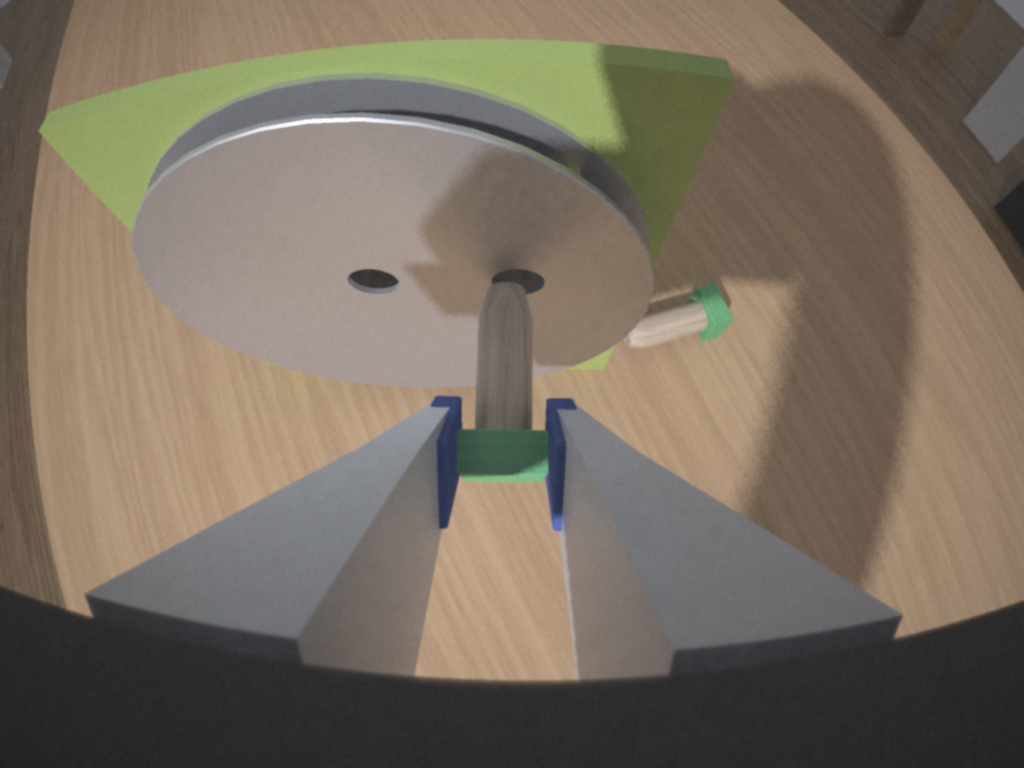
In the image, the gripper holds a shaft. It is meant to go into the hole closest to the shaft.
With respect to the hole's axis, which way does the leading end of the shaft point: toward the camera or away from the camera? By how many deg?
Toward, 3°
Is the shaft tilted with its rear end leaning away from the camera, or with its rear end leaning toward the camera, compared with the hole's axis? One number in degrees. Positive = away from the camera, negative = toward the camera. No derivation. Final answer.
3
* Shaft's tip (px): (506, 289)
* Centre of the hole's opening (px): (517, 282)
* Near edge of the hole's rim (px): (518, 269)
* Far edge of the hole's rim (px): (517, 295)
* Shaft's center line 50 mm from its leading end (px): (502, 478)
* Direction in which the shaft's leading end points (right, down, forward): [0.01, -0.97, 0.26]
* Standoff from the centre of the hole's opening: 3 mm
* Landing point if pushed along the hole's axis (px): (506, 280)
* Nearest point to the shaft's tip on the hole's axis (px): (517, 291)
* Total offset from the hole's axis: 3 mm
